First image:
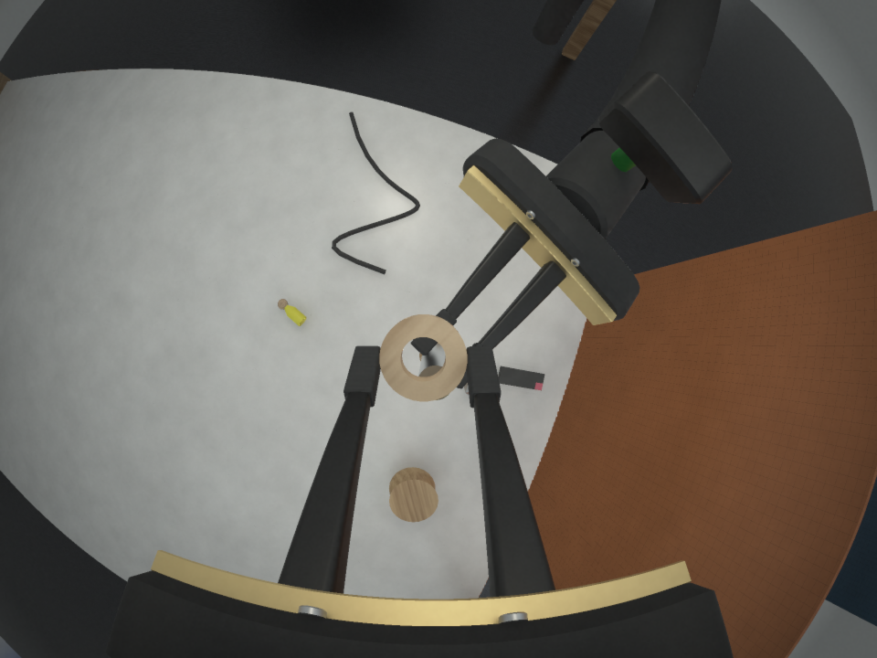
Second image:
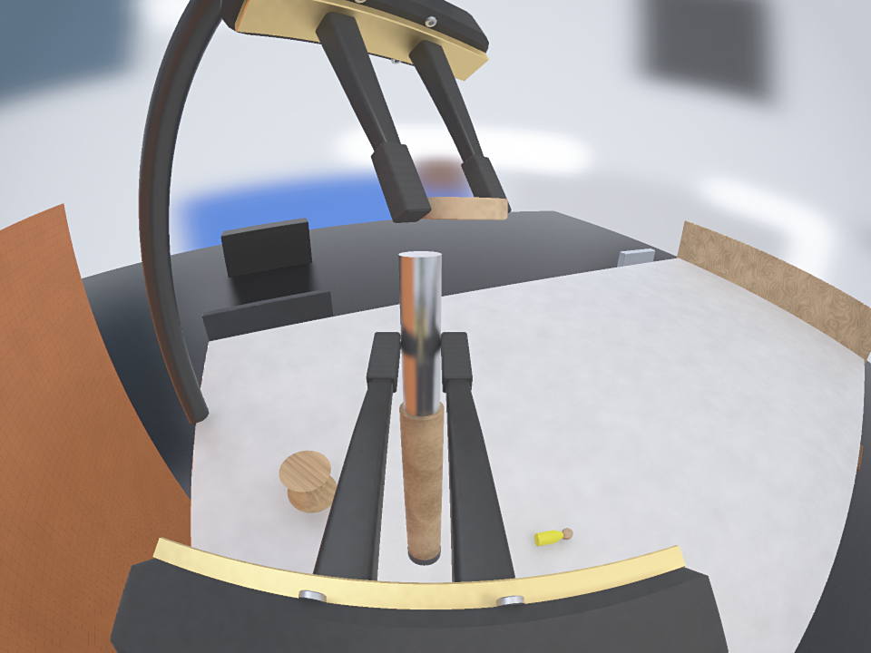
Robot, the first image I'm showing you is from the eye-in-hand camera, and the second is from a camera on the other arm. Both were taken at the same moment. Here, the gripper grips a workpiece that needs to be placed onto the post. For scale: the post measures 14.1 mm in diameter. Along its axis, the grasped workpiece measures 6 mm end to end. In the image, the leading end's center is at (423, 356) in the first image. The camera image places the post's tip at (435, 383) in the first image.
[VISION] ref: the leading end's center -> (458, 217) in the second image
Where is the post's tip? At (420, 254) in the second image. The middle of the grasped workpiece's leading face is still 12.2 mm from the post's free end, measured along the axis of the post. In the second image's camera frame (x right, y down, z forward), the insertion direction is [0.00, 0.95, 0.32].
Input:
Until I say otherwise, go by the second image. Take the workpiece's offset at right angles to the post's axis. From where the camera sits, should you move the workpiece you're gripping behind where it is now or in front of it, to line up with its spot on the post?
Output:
Behind
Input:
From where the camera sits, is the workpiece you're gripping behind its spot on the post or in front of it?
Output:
In front
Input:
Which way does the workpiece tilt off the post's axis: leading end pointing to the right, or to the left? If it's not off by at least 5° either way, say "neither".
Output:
neither
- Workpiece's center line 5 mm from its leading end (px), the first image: (423, 358)
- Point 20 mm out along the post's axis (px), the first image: (435, 398)
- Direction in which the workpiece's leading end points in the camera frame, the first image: [0.00, -0.10, 0.99]
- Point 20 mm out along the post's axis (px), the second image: (419, 192)
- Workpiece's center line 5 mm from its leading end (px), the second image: (459, 201)
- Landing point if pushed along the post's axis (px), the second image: (458, 257)
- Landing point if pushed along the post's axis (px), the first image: (424, 350)
